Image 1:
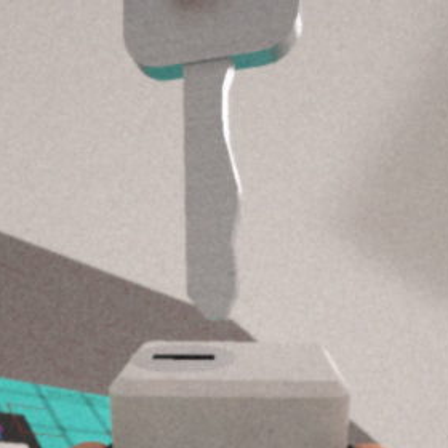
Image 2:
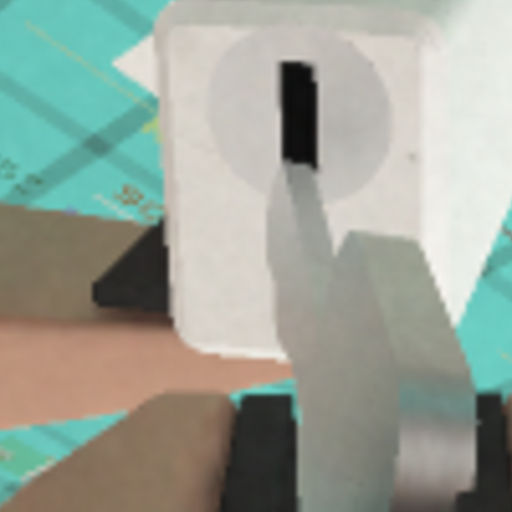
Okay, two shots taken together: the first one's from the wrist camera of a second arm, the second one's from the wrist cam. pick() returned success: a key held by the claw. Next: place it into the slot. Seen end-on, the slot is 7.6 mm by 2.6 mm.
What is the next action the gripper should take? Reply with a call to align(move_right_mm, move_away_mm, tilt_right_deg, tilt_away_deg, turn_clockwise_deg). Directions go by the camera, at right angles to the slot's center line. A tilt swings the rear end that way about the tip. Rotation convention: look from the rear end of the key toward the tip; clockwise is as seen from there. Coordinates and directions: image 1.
align(-4.1, 0.2, 0, -20, -13)
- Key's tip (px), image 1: (216, 319)
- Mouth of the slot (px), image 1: (183, 357)
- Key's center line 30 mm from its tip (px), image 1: (212, 77)
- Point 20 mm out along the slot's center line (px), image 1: (179, 184)
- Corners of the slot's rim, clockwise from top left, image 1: (154, 354), (215, 355), (214, 360), (151, 359)
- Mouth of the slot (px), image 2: (299, 116)
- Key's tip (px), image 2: (283, 198)
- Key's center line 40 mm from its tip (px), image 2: (348, 503)
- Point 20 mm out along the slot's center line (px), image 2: (203, 228)
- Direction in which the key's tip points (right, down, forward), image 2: [-0.17, -0.34, 0.93]
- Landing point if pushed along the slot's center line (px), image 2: (303, 173)
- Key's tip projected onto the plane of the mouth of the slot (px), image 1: (216, 357)
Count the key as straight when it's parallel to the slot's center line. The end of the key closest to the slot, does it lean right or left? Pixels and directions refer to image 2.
It leans left.
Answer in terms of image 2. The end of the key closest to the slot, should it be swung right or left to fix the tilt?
It should be swung right.
